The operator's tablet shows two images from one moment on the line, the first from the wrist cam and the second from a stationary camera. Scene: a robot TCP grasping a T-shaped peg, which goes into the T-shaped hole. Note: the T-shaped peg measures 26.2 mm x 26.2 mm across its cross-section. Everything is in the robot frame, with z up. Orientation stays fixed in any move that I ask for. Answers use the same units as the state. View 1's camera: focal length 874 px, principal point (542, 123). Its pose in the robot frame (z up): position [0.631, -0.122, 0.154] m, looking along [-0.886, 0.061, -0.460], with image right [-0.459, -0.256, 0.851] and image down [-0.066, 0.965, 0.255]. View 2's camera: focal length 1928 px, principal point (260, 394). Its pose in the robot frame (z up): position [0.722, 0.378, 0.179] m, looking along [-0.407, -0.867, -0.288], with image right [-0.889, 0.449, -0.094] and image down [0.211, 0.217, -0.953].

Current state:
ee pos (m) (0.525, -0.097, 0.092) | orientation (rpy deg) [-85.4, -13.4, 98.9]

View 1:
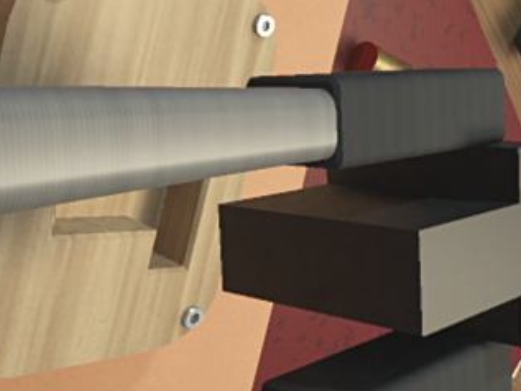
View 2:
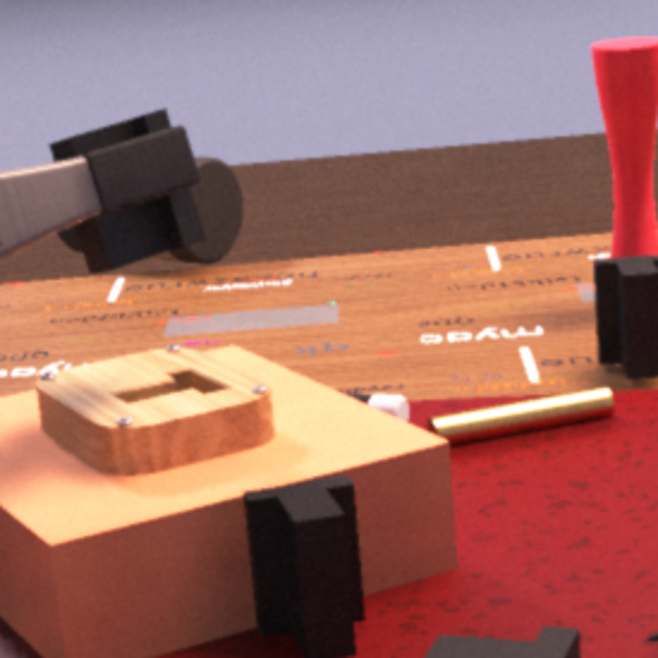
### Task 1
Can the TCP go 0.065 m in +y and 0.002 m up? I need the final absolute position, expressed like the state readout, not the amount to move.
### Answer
(0.525, -0.032, 0.094)

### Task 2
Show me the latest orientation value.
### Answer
[-85.4, -13.4, 98.9]
